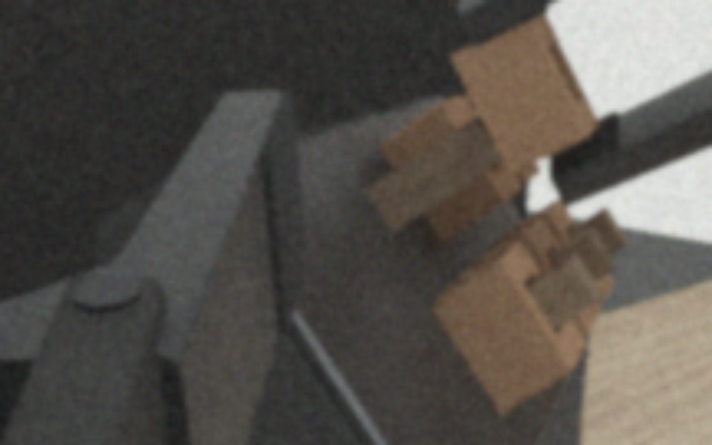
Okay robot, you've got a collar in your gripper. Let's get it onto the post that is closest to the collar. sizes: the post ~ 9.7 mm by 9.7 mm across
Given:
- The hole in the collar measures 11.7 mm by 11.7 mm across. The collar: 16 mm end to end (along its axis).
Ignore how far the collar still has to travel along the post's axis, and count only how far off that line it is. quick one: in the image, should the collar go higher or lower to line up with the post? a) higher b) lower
b
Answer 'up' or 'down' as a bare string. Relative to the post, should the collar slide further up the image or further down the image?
down
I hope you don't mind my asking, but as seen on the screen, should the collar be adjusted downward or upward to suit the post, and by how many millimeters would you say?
Downward, 5 mm
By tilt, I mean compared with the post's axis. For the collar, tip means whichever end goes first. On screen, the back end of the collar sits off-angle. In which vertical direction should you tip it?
Up
